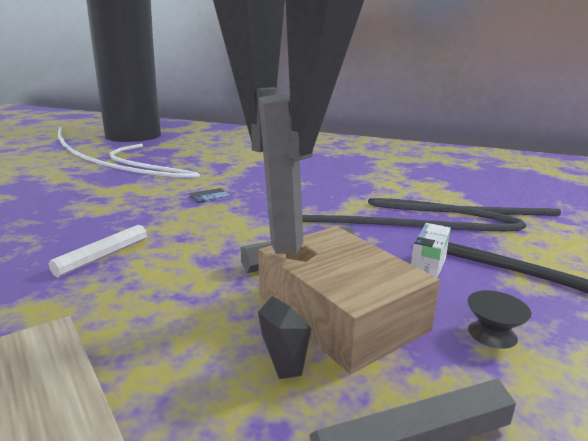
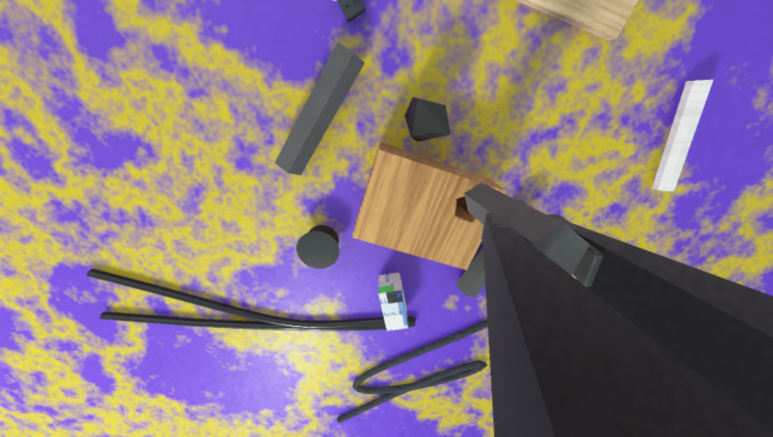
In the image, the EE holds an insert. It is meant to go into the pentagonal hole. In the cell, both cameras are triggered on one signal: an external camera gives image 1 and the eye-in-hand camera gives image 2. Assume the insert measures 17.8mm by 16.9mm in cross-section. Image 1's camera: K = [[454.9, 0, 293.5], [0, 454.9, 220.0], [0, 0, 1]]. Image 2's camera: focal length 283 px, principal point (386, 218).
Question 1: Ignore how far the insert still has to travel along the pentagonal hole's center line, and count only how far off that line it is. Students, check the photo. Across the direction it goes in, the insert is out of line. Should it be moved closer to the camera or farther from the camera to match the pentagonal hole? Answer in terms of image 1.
Farther

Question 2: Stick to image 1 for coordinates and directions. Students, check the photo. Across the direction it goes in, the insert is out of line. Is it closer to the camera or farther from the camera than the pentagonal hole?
Closer

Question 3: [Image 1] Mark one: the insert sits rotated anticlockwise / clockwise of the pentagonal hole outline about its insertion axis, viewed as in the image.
anticlockwise

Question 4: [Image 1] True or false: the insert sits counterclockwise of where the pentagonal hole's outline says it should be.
True.

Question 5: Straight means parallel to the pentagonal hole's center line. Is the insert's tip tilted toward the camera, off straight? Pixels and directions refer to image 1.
No.

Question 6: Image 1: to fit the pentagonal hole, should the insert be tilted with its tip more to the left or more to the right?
left

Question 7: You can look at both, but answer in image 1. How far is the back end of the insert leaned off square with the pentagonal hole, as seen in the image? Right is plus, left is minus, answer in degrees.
-4°
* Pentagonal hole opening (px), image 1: (299, 253)
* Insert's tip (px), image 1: (286, 246)
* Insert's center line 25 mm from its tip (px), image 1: (284, 204)
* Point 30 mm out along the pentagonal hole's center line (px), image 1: (300, 202)
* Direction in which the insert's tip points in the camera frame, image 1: [0.05, 0.88, 0.48]
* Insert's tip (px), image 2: (479, 198)
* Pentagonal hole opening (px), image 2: (469, 207)
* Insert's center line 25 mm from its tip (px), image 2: (494, 209)
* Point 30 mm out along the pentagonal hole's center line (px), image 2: (485, 228)
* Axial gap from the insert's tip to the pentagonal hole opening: 7 mm
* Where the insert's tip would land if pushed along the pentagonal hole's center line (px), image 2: (475, 195)
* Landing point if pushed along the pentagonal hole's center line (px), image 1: (286, 257)

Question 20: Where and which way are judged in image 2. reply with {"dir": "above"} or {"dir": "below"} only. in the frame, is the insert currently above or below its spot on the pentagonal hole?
{"dir": "above"}
